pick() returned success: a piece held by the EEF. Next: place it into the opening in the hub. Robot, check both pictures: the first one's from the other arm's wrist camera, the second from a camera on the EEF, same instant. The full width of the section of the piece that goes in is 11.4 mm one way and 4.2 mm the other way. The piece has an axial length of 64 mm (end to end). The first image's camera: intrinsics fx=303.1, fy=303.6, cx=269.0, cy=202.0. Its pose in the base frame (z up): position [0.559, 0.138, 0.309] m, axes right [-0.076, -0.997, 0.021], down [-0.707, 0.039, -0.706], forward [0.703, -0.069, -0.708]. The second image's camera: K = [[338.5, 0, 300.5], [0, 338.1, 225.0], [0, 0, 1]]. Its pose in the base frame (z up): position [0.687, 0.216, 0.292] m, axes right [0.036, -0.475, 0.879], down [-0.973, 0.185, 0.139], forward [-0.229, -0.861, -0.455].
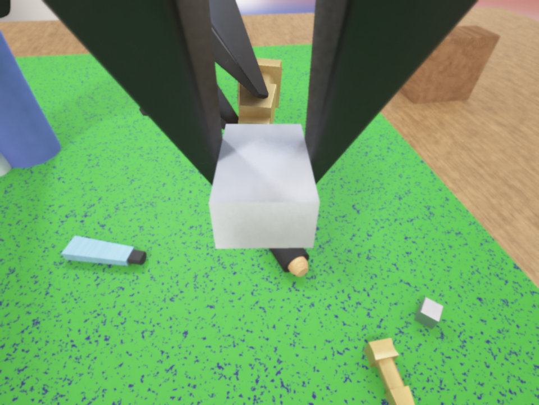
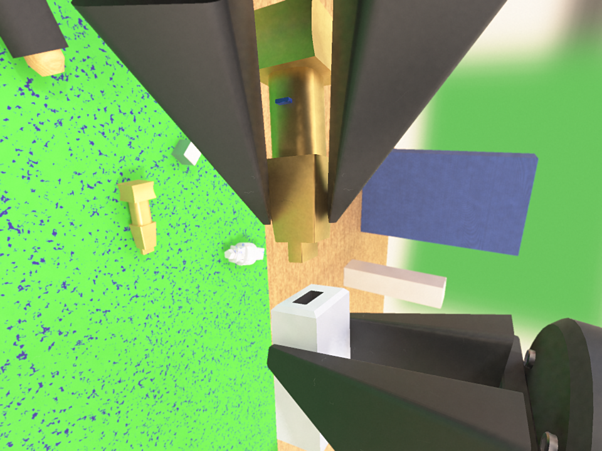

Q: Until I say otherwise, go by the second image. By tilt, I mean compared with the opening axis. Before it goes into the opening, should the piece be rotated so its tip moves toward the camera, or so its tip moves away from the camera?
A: It should be rotated so its tip moves away from the camera.
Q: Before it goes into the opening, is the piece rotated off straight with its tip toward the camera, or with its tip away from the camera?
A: It's rotated with its tip toward the camera.
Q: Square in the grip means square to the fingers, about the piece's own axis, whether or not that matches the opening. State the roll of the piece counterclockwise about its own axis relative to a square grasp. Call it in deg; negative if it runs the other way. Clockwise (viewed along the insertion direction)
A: -25
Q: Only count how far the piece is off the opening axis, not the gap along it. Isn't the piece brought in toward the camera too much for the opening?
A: Yes
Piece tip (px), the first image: [253, 128]
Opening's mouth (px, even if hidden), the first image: [259, 144]
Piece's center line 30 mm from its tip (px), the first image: [257, 100]
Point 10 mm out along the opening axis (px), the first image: [259, 130]
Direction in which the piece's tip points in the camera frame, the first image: [-0.01, 0.60, -0.80]
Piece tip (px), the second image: [303, 259]
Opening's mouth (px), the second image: [308, 297]
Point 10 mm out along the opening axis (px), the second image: [307, 263]
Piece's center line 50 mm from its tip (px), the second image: [296, 77]
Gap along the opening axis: 12.0 mm
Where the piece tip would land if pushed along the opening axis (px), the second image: [305, 299]
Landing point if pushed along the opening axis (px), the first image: [252, 143]
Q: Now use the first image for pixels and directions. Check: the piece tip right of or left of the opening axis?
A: Left
